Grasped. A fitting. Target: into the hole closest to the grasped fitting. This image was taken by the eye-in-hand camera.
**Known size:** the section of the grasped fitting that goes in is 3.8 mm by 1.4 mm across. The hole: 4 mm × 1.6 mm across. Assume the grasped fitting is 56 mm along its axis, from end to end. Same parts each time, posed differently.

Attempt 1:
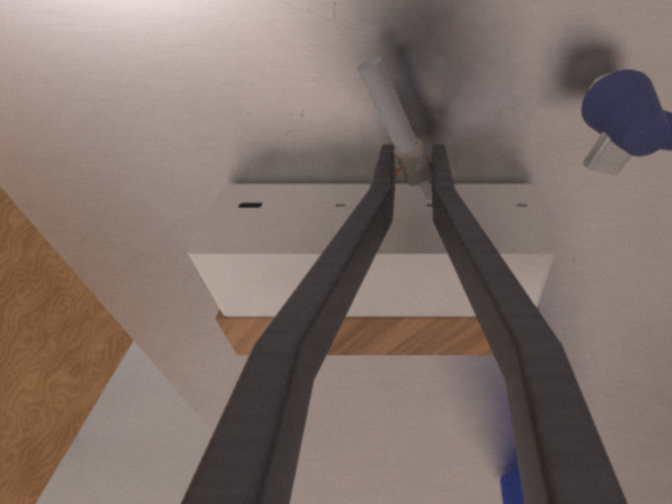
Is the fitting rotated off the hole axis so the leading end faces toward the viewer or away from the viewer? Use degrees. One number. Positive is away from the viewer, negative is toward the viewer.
1
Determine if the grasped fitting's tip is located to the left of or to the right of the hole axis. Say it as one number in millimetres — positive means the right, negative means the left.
0
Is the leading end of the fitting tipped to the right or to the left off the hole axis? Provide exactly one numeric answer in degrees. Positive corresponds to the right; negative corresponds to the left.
19
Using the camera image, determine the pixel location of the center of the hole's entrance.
(431, 205)

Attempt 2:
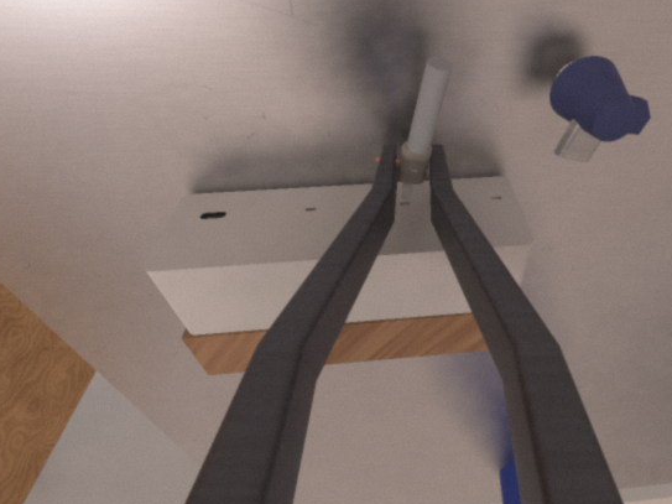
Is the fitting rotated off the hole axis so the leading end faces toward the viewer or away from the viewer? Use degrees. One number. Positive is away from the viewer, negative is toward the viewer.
5
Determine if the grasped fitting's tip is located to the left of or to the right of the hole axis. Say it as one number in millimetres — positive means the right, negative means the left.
0
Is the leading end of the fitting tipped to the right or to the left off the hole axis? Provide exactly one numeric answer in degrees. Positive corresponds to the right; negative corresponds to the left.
-11
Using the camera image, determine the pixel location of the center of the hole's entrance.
(404, 203)
